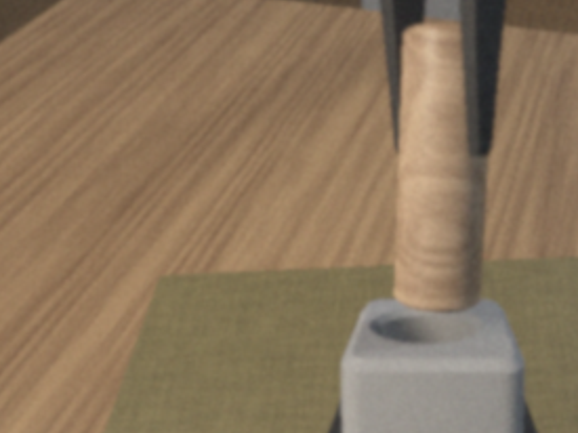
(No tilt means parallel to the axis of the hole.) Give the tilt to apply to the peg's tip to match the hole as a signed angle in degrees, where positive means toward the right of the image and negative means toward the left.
+2°
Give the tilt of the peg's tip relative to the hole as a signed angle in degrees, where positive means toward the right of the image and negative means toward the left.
-2°
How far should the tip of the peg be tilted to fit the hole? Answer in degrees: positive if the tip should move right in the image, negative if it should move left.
+2°
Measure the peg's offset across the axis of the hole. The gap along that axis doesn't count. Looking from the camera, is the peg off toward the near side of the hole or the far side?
Near side
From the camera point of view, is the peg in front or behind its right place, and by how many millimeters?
In front, 2.9 mm
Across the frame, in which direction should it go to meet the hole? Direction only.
left
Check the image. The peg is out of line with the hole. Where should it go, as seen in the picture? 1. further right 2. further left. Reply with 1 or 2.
2
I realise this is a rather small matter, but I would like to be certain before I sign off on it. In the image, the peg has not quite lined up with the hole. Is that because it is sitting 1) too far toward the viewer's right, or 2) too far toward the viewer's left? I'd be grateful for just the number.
1
